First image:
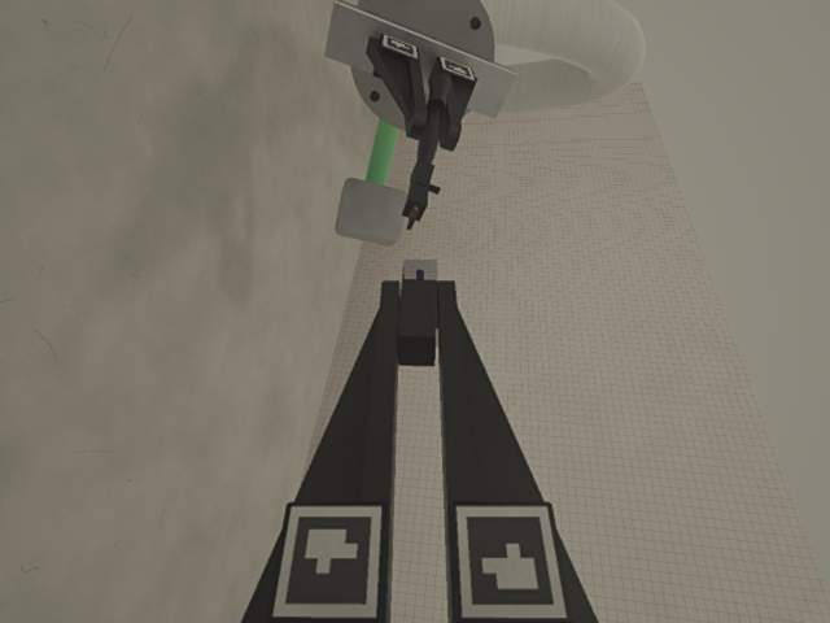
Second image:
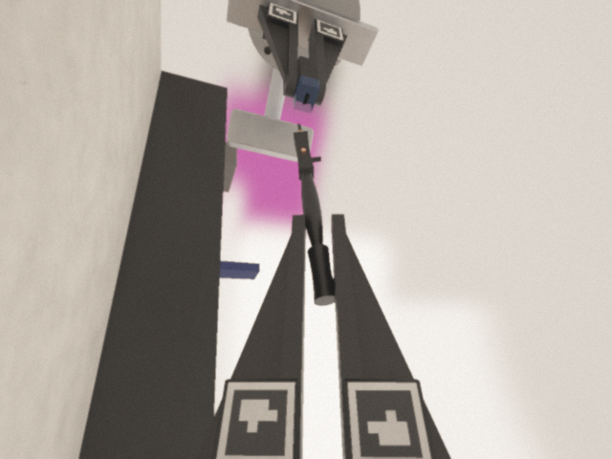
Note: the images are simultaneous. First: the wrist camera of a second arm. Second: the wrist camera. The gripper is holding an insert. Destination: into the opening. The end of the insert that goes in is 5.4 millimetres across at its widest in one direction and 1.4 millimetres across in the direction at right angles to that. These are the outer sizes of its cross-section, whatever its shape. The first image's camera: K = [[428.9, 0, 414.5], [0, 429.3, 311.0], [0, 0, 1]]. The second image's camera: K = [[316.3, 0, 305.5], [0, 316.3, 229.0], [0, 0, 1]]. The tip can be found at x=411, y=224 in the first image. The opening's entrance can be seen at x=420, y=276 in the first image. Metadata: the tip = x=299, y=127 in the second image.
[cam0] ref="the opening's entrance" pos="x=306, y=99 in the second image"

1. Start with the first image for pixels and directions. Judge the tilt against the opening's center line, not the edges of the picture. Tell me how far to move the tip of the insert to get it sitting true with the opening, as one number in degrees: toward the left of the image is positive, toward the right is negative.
-5.6°
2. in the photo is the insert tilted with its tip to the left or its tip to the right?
left
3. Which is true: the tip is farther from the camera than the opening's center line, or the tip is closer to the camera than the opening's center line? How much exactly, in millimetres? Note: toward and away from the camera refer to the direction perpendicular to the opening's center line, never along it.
2.2 mm closer
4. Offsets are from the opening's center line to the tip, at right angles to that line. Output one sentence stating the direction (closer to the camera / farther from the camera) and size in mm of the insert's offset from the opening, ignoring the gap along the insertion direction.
The insert is 2.2 mm closer to the camera.
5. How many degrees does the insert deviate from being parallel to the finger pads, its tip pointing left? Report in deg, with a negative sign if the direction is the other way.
+7.1
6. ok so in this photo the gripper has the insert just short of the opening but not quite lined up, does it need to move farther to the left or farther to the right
farther to the right
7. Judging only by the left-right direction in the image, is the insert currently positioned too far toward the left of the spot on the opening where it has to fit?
Yes
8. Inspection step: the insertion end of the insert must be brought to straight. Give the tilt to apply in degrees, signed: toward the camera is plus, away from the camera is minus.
5.0°
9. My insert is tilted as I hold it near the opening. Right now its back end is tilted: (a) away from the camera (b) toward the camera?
b
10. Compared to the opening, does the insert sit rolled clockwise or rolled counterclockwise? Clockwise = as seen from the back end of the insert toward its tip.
Counterclockwise
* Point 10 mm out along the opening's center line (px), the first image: x=421, y=251
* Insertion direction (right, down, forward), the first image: [-0.04, 0.78, -0.62]
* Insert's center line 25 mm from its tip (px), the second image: x=306, y=175
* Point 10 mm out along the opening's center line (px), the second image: x=307, y=112
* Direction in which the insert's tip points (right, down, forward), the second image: [-0.12, -0.87, 0.47]
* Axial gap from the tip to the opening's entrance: 18.5 mm
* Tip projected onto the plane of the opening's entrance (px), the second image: x=297, y=101
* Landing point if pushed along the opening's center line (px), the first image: x=407, y=270
